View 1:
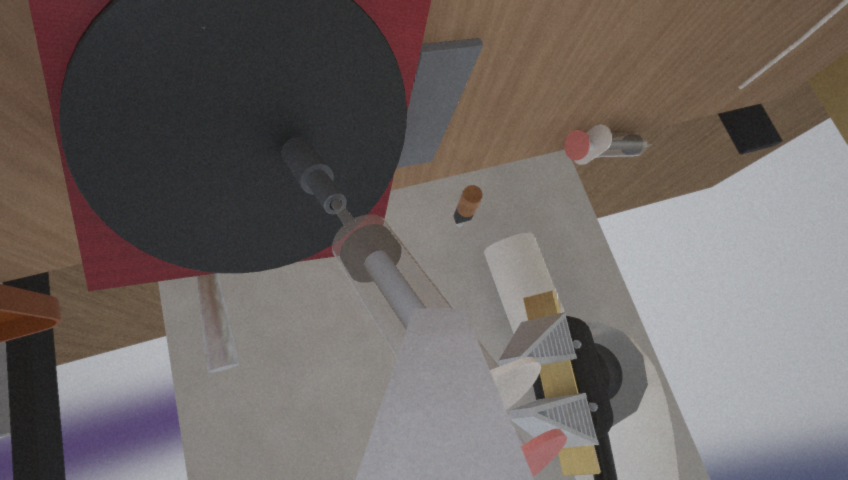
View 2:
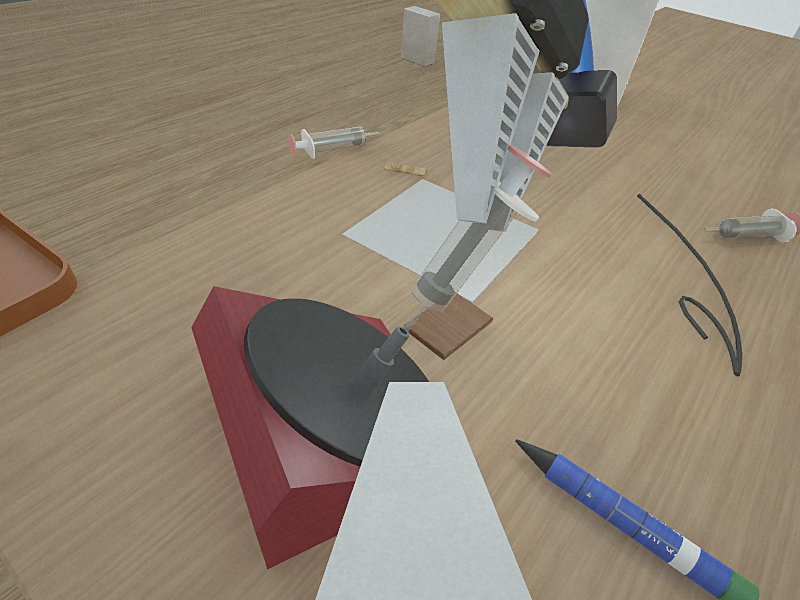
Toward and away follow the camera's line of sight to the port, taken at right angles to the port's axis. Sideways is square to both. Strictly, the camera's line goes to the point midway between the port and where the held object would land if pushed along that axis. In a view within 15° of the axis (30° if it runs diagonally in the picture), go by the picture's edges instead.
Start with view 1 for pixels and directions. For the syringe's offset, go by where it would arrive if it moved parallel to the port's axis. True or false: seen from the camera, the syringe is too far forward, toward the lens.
True

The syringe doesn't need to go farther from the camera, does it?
Yes, it does.

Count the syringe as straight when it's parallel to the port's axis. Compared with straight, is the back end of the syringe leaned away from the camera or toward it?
Away from the camera
